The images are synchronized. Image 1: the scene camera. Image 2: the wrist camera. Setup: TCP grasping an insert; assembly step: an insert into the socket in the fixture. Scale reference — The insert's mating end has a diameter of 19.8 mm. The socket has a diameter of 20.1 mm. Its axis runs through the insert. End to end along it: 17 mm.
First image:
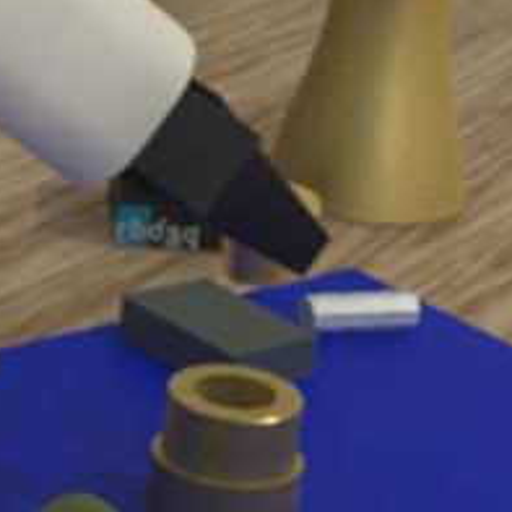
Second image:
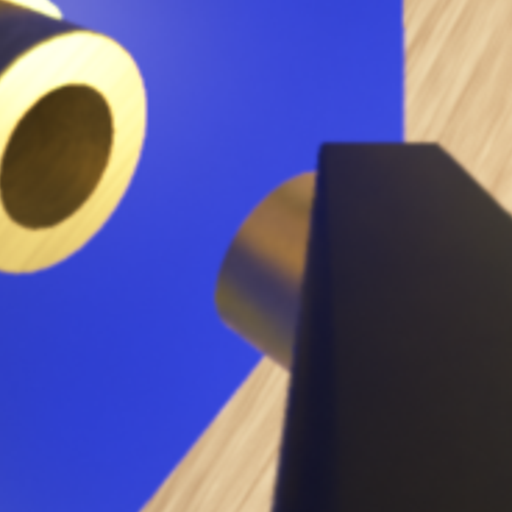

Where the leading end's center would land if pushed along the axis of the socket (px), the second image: [78, 150]

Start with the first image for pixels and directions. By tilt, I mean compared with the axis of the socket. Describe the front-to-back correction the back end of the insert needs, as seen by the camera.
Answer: Leaning away from the camera

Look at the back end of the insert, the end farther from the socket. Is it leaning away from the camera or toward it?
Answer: Toward it
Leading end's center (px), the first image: [264, 268]
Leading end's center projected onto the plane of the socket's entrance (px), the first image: [249, 391]
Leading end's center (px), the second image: [281, 253]
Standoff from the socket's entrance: 31.7 mm

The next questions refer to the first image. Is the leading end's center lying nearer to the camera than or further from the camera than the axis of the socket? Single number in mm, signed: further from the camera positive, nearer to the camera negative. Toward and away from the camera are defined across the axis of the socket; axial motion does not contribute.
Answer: 1.1
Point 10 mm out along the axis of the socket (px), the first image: [240, 353]
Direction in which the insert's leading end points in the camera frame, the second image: [-0.71, -0.43, 0.56]
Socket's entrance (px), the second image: [59, 157]
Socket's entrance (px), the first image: [235, 391]

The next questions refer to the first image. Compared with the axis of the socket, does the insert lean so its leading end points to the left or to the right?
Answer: Right

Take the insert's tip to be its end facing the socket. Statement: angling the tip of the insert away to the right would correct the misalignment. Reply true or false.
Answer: false
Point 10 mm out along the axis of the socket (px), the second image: [115, 187]
